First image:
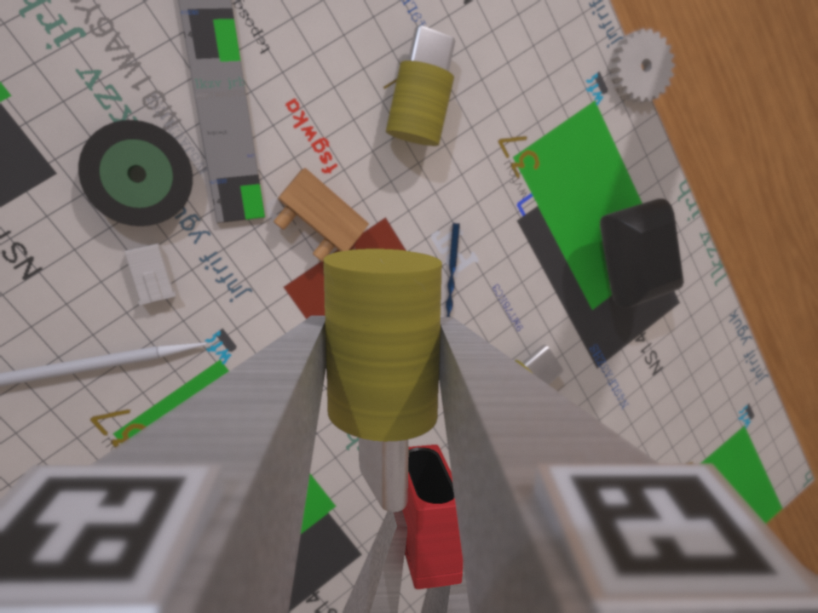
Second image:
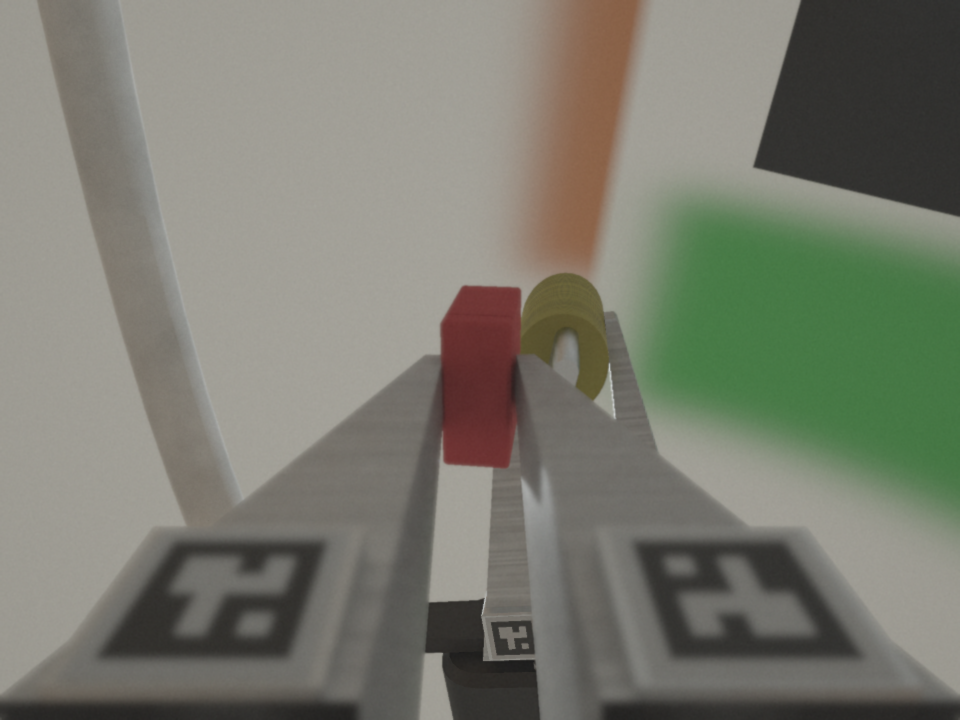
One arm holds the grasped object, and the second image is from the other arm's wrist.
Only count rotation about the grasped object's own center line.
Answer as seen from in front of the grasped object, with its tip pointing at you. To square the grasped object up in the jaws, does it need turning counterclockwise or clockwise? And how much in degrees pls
counterclockwise, 19°
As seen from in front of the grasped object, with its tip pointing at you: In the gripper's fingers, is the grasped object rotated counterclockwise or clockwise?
clockwise
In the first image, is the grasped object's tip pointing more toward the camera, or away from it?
away
